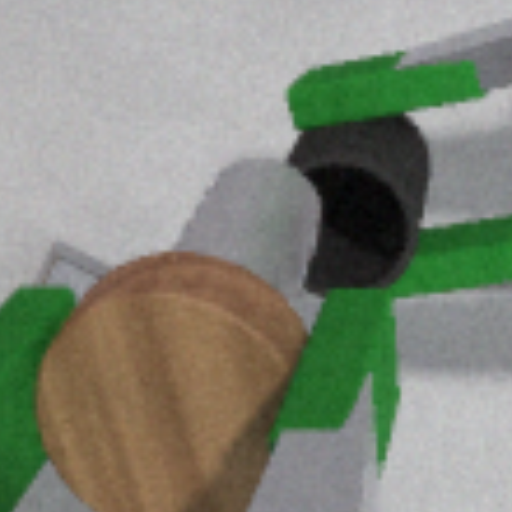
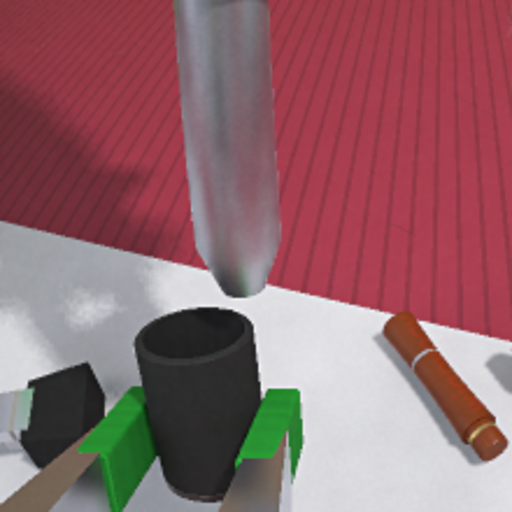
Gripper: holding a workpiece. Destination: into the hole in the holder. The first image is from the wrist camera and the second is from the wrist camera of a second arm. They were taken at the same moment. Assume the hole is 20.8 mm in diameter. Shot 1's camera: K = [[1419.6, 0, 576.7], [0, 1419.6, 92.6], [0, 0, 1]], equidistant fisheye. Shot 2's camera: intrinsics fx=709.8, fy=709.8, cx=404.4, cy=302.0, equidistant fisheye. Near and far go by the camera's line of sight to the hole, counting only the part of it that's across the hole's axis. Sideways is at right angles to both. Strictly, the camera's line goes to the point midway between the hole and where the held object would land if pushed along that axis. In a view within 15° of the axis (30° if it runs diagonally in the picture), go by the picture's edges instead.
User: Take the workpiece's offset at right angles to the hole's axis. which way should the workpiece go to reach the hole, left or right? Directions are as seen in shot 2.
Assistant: left
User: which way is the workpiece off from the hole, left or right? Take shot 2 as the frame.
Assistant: right
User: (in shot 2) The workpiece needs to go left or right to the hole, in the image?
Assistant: Left
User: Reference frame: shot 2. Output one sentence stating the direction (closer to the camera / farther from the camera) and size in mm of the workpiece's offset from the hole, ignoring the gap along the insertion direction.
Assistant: The workpiece is 4.3 mm farther from the camera.
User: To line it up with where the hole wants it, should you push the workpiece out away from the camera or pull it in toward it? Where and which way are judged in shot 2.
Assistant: Pull in
